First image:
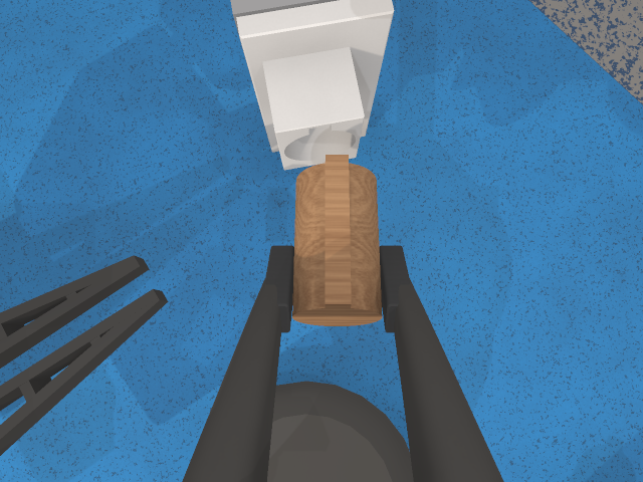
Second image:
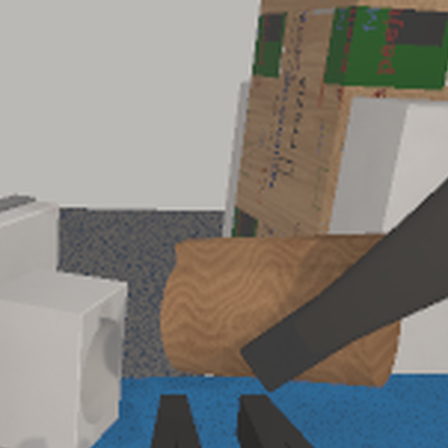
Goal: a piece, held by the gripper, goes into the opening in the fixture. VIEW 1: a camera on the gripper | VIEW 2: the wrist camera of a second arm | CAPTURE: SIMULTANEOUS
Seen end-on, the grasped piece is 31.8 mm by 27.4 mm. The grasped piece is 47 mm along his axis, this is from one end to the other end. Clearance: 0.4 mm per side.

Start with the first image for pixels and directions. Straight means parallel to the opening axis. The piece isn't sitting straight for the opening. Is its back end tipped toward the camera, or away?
Toward

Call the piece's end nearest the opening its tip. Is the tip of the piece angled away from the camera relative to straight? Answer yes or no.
yes

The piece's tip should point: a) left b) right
a

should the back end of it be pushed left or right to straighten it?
right

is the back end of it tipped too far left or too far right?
left

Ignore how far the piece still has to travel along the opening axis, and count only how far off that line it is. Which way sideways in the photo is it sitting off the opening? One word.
right

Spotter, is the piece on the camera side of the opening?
Yes

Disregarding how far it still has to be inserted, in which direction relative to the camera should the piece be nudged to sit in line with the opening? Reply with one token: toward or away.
away
